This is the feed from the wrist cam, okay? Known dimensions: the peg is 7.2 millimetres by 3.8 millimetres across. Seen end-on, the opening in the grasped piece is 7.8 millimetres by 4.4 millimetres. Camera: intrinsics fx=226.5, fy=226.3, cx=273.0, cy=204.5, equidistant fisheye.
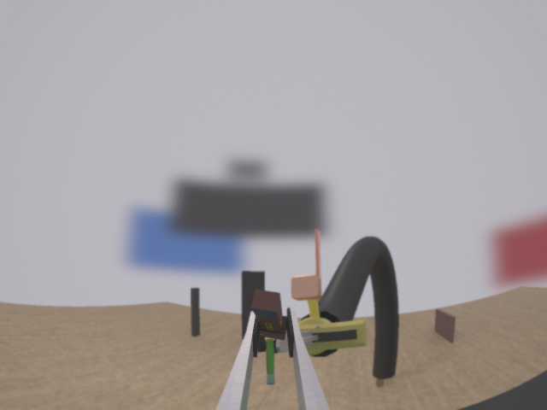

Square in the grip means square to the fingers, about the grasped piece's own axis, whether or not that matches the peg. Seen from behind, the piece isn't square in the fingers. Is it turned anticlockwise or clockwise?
clockwise

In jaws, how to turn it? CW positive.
-11°

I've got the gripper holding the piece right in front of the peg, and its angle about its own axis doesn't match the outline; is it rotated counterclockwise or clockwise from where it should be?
It's rotated 11° clockwise from where it should be.

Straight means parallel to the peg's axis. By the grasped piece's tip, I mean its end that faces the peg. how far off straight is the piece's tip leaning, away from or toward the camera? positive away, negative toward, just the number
+22°

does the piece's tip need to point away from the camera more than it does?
no

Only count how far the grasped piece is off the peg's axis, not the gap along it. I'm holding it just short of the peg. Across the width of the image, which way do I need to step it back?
To the left.

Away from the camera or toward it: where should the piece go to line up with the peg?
Away from it

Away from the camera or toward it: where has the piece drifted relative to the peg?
Toward it

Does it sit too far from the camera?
No.

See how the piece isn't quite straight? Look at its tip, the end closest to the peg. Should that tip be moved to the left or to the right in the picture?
Left
